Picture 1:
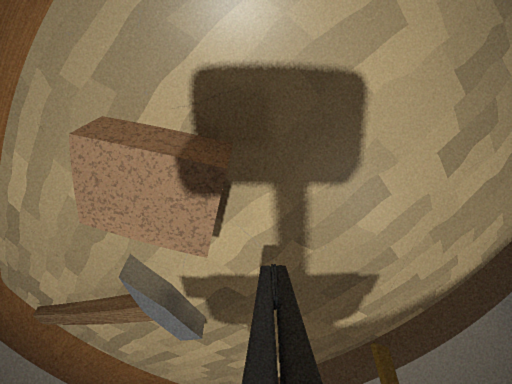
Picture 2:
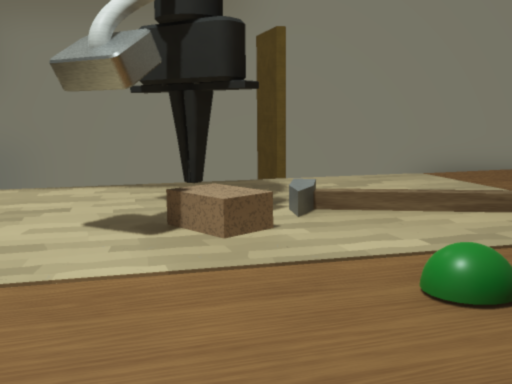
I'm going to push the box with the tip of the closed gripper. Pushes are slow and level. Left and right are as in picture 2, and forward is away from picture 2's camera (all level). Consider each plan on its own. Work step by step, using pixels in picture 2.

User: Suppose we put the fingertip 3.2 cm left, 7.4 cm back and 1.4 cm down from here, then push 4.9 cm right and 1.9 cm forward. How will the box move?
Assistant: Center of mass: (218, 208)
Path: (137, 215) to (208, 210)
Looking along the push, its line passes 1.3 cm left of the center of mass.
Pushing on the left turns it clockwise.
Answer: It slides, and turns clockwise by about 30° (seen from above).

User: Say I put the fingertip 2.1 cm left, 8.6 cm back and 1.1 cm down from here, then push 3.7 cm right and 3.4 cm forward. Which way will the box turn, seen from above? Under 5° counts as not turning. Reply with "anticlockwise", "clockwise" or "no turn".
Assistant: Center of mass: (218, 208)
Path: (148, 214) to (206, 205)
Looking along the push, its line passes 1.7 cm left of the center of mass.
Pushing on the left turns it clockwise.
Answer: clockwise
